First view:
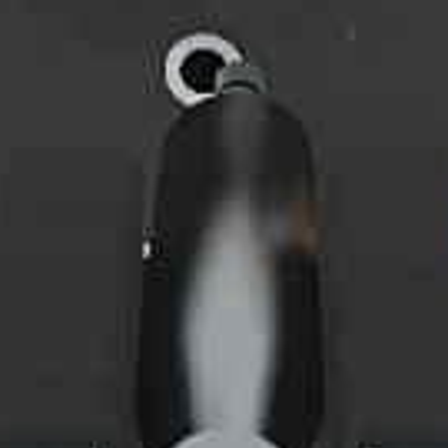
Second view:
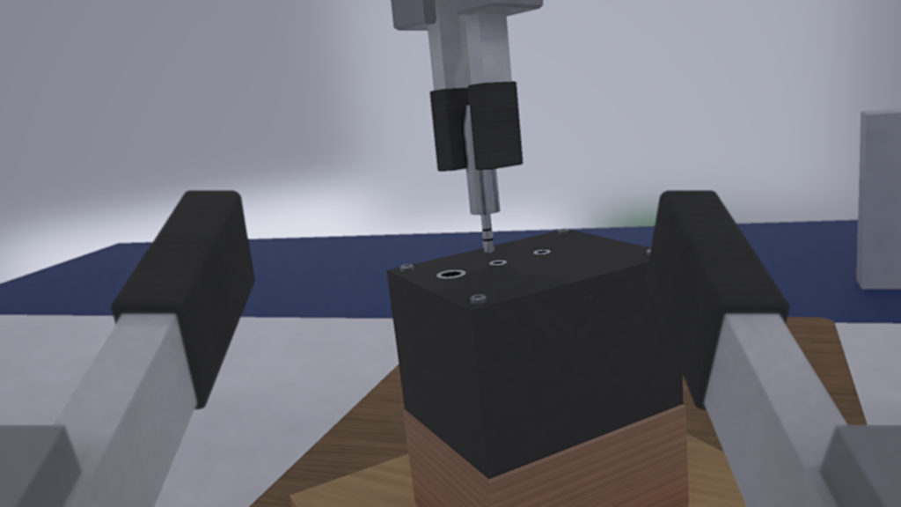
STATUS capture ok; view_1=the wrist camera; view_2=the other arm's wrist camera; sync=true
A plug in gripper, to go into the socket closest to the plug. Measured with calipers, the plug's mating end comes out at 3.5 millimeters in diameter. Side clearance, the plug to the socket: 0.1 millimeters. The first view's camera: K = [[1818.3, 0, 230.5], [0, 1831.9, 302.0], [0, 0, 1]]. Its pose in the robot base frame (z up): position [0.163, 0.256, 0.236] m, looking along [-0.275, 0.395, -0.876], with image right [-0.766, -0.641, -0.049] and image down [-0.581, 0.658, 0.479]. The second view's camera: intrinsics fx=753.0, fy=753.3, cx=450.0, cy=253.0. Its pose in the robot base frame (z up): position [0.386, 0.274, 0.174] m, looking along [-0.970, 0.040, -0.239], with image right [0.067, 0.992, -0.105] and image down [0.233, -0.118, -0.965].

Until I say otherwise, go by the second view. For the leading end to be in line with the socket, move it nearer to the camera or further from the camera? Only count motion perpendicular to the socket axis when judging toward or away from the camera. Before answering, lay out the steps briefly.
The second view: leading end at (489, 252), socket at (497, 262)
The first view: leading end at (239, 79), socket at (204, 71)
Let g be the gap along the axis, d the offset away from the second view's camera, and s the offset to the right in the second view
s ≈ -2.6 mm
In the second view it looks 3.8 mm out along the axis: 0.97 g + 0.26 d = 3.8
In the first view it looks 2.7 mm across the axis (right is positive): 0.81 d - 0.59 s = 2.7
Solving: g = 3.5 mm, d = 1.4 mm
=> Nearer
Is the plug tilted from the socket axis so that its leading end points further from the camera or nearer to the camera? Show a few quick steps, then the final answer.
If it were straight, the plug would be seen about 76° from end-on
It's seen about 78° from end-on
Its back end leans 78 - 76 = 2° further from the camera, so its leading end points nearer to the camera
=> Nearer
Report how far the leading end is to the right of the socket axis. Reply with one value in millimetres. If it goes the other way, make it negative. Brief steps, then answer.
Leading end at (489, 252), socket at (497, 262)
Gap along the axis ≈ 3.6 mm
Pushed straight in, it lands at (490, 262)
Its miss has a component of 7.6 px to the left
Scale that way ≈ 2.91 px/mm
Offset = 7.6 / 2.91 = 2.6 mm
=> -2.6
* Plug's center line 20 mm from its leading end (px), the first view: (235, 205)
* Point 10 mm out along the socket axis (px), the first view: (195, 123)
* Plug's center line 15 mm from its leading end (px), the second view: (485, 209)
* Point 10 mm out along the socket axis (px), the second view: (495, 234)
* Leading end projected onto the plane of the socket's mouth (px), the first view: (242, 61)
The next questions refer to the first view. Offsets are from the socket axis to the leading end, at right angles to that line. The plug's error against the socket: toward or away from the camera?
Toward
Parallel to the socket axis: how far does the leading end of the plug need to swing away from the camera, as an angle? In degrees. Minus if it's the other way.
1
